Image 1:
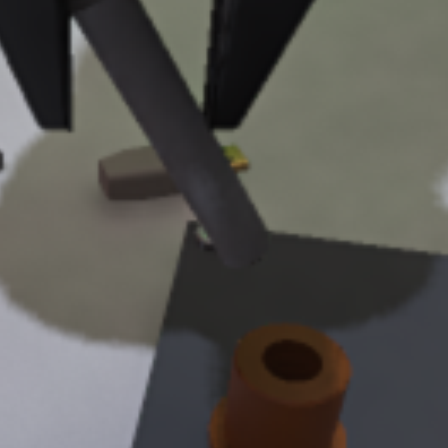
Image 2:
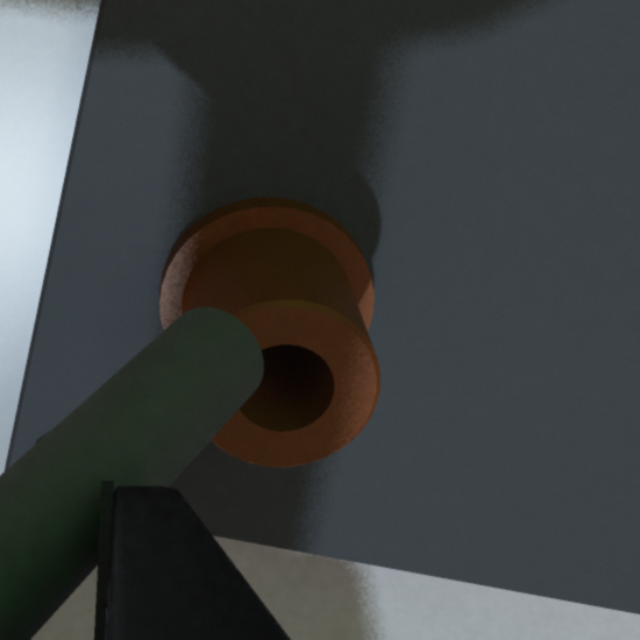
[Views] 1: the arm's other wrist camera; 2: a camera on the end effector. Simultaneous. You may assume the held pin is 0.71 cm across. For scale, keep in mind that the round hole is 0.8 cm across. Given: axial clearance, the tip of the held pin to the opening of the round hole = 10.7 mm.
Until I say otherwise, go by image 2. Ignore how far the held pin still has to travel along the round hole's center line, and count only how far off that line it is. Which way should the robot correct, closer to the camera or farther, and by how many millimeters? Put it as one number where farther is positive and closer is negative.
+10.4 mm
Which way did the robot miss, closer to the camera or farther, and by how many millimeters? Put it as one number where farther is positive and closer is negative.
-10.4 mm
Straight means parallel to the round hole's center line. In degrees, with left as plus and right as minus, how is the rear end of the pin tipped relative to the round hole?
+29°
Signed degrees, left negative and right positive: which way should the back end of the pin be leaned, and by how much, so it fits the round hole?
+29°
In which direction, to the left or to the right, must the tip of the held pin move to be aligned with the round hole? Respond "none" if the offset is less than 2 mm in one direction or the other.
Right
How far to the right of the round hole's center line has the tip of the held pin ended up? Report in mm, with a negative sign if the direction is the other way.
-4.0
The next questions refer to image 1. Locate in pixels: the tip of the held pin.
[248, 252]
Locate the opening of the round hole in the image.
[292, 360]
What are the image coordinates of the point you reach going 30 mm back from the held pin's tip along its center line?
[143, 72]
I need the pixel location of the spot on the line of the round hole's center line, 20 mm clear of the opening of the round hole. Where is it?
[317, 240]
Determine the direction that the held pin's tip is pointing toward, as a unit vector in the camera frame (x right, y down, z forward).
[0.50, 0.63, 0.60]
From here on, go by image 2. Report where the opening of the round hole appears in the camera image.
[284, 388]
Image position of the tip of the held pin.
[221, 349]
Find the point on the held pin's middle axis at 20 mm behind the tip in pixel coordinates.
[60, 508]
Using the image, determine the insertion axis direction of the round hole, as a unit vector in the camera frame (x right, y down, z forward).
[0.02, -0.37, 0.93]
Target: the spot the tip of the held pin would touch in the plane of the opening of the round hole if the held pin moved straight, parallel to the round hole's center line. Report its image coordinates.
[213, 280]
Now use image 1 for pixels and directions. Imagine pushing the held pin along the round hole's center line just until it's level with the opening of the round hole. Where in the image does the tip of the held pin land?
[240, 312]
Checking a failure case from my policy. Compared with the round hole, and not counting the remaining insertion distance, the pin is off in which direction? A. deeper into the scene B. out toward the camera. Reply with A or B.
A
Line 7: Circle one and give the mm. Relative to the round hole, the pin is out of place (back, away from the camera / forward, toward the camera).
Back, away from the camera, 7.8 mm
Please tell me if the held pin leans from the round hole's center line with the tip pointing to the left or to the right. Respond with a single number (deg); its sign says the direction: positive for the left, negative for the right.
-29
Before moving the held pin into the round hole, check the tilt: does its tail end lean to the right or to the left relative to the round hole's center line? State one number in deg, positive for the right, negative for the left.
-29
